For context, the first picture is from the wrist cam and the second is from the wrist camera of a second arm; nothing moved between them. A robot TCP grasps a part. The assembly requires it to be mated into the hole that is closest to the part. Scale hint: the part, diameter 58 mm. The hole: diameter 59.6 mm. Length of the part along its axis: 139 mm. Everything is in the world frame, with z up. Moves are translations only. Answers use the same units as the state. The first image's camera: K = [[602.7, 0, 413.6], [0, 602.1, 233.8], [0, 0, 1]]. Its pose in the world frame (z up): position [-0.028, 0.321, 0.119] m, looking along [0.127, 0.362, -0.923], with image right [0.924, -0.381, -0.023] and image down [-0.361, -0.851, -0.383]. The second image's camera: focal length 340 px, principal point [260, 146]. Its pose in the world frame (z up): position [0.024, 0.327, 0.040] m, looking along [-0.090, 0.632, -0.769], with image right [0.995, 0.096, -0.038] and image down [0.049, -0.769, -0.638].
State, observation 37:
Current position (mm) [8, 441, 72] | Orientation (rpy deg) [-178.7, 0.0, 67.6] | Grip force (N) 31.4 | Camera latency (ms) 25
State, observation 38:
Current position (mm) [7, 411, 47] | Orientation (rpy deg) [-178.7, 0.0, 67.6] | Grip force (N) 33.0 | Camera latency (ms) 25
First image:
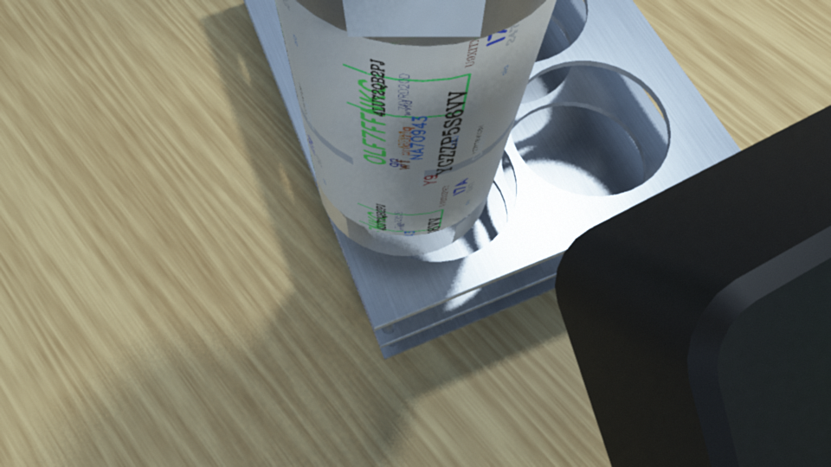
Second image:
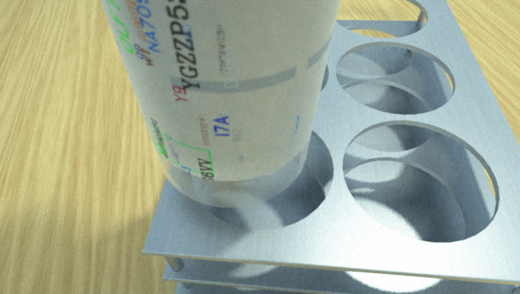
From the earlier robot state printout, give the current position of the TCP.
[7, 411, 47]
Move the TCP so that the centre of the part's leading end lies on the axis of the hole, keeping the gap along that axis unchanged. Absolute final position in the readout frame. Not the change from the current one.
[18, 410, 47]
